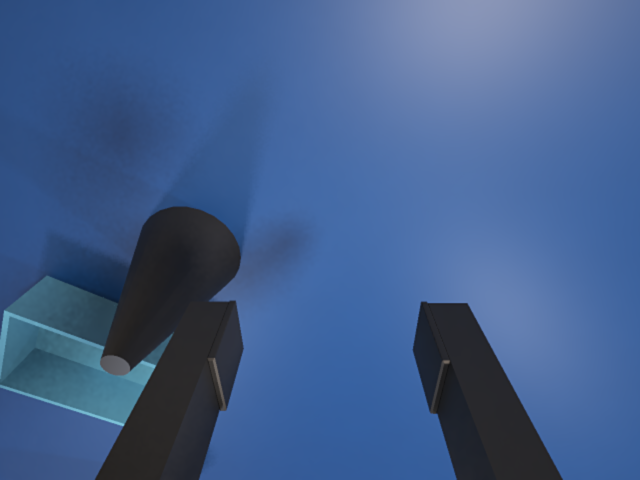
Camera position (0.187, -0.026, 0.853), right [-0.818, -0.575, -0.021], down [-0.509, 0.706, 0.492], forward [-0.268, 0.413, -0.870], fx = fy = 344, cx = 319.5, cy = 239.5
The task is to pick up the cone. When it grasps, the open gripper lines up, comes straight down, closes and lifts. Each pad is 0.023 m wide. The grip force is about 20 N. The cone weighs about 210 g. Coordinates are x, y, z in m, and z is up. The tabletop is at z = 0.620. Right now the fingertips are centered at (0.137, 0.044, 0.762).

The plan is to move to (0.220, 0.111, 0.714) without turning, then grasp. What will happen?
The fingers miss it, and close on air.

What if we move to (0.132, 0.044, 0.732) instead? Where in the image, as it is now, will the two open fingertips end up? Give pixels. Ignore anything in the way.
(265, 281) and (409, 282)

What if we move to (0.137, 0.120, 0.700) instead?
(202, 329) and (305, 329)

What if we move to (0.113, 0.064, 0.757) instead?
(271, 371) and (423, 373)

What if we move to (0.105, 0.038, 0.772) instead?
(322, 376) and (503, 378)

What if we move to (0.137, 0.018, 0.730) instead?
(288, 230) and (443, 230)

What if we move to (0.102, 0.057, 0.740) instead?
(305, 342) and (443, 344)

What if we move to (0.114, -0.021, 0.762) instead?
(415, 227) and (629, 227)

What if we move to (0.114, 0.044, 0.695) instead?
(305, 256) and (421, 257)
